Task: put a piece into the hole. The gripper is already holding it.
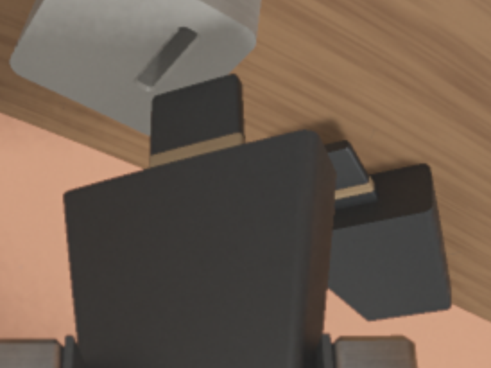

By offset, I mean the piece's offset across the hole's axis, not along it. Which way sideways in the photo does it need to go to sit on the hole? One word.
left

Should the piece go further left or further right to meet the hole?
left

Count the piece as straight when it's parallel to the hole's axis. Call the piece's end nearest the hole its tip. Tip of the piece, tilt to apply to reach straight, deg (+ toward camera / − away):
-3°

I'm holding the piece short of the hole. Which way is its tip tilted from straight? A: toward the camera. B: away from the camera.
A

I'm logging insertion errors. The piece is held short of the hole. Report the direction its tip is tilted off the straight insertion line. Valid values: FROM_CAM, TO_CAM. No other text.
TO_CAM

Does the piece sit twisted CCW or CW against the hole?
It sits twisted 35° CW.

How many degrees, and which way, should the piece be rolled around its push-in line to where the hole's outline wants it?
35° counterclockwise.

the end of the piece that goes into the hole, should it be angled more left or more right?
right

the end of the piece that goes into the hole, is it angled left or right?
left

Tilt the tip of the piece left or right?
Right
